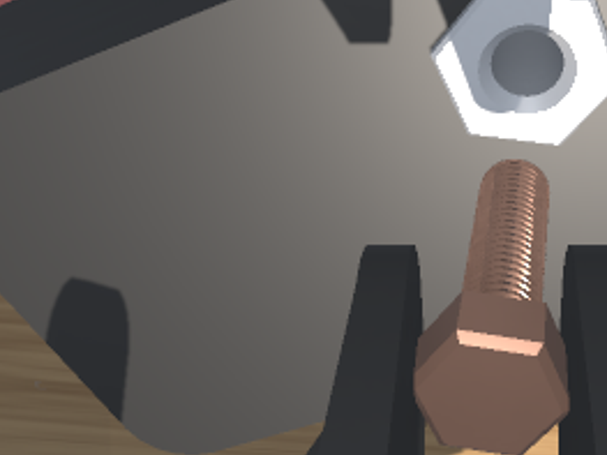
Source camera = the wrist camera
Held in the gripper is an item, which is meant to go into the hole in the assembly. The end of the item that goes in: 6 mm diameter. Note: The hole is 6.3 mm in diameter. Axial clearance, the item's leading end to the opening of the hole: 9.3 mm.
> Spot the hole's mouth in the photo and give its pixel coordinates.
(527, 70)

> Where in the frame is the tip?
(515, 189)

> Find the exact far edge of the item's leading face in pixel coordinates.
(515, 220)

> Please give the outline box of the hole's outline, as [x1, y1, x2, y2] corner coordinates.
[490, 36, 564, 103]

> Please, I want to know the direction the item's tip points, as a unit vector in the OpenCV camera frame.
[0.07, -0.60, 0.79]

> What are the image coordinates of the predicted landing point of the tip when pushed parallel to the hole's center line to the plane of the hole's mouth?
(513, 128)

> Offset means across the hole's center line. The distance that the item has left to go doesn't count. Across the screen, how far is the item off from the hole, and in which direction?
1.4 mm to the left

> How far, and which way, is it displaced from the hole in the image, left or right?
1.4 mm left

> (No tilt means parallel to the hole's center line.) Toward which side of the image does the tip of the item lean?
Right

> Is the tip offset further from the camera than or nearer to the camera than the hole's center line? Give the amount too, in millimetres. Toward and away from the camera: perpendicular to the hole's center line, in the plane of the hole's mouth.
further, 5.6 mm

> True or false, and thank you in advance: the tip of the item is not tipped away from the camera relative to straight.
False

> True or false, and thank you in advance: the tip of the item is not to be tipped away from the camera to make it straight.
True

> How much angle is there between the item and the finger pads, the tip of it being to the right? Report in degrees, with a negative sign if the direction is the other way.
4
